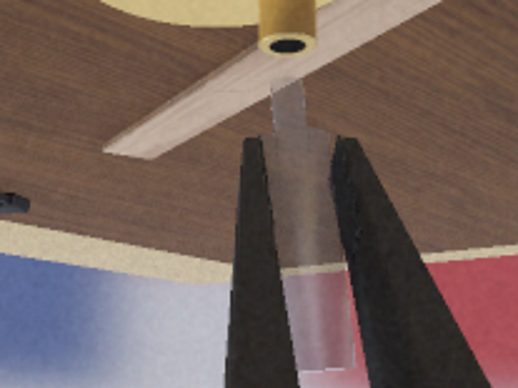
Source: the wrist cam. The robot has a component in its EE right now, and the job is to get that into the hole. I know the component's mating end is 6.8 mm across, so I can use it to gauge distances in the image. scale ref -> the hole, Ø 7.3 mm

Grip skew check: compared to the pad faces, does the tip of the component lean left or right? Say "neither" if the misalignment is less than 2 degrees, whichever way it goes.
Left
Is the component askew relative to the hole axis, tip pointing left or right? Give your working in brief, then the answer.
Tip at (286, 82)
50 mm back along its center line: (312, 331)
If it were straight, that would be at (289, 331)
The difference has a component of 22.8 px right
At about 5.43 px/mm, that's 22.8 / 5.43 = 4.2 mm
Its tail end leans asin(4.2 / 50) = 5° that way, so its tip points left
=> Left
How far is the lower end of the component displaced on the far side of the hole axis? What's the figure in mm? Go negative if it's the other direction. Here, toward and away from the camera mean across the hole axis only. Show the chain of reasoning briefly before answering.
Tip at (286, 82), hole at (287, 46)
Gap along the axis ≈ 6.7 mm
Pushed straight in, it lands at (285, 52)
Its miss has a component of 5.5 px away from the camera
Scale that way ≈ 1.92 px/mm
Offset = 5.5 / 1.92 = 2.9 mm
=> 2.9
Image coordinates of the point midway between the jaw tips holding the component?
(295, 157)
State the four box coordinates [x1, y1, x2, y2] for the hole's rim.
[270, 39, 305, 53]
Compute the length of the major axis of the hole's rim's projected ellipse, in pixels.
36 px
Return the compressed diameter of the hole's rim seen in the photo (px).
14 px
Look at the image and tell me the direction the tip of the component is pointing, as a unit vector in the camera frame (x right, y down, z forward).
[-0.05, -0.95, 0.32]
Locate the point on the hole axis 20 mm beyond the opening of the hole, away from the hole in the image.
(289, 139)
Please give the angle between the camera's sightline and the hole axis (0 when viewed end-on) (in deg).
66 degrees
